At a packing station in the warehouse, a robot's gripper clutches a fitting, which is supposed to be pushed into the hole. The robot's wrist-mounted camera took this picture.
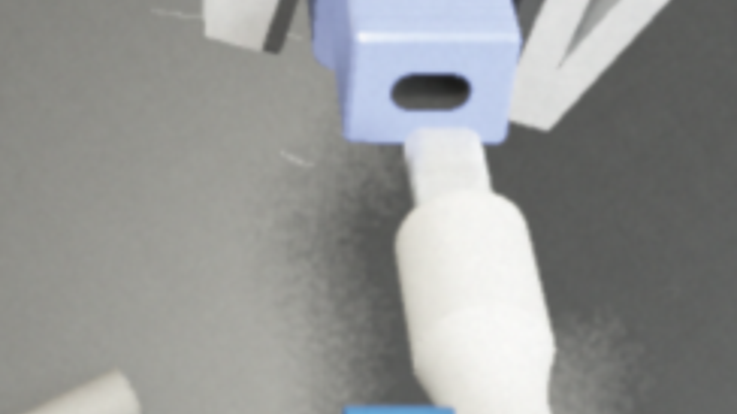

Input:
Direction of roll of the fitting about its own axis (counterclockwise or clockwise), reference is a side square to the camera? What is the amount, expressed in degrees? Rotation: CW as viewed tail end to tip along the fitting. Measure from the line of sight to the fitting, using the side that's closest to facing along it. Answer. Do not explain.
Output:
Clockwise, 16 degrees
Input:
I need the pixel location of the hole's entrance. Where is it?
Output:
(430, 92)
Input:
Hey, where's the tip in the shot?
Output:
(441, 142)
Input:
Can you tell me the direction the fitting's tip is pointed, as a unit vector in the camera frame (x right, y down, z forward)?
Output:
[0.01, -0.71, 0.70]
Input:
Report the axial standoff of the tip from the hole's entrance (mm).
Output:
6.9 mm
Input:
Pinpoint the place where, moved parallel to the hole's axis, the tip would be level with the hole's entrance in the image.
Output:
(431, 89)
